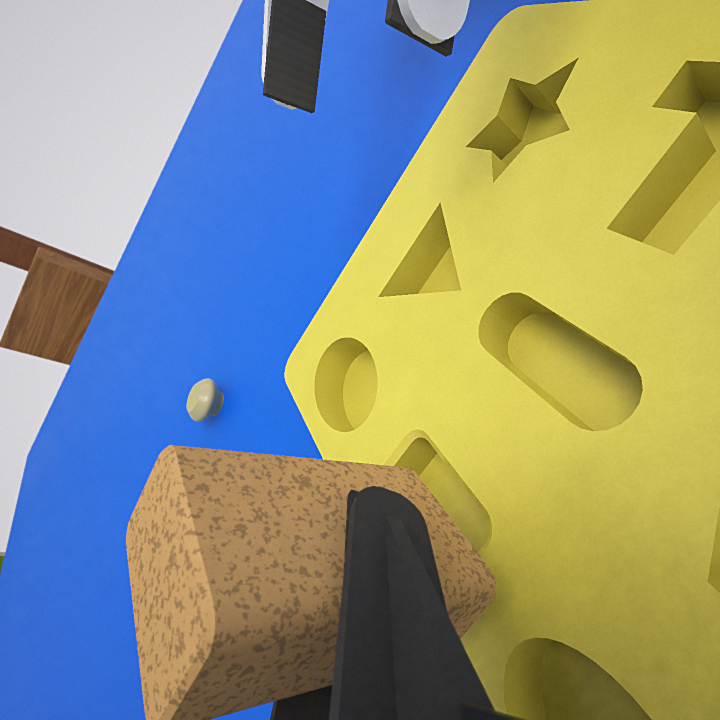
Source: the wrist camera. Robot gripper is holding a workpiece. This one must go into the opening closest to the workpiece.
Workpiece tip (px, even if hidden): [424, 551]
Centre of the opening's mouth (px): [424, 505]
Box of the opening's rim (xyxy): [372, 429, 492, 596]
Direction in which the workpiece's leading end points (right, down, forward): [0.75, 0.21, 0.62]
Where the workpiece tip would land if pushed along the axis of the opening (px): [458, 554]
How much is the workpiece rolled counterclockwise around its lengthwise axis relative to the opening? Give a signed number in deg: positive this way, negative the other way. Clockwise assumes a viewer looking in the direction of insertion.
1
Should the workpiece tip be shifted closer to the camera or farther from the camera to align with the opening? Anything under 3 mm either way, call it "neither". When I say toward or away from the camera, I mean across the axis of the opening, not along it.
Farther
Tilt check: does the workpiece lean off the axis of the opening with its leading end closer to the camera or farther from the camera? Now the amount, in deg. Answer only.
0 degrees
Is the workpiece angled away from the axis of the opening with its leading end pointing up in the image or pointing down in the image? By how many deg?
5 degrees up
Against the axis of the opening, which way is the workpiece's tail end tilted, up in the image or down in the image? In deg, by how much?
5 degrees down
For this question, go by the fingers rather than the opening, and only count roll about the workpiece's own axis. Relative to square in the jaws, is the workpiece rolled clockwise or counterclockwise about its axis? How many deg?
0 degrees
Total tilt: 5 degrees
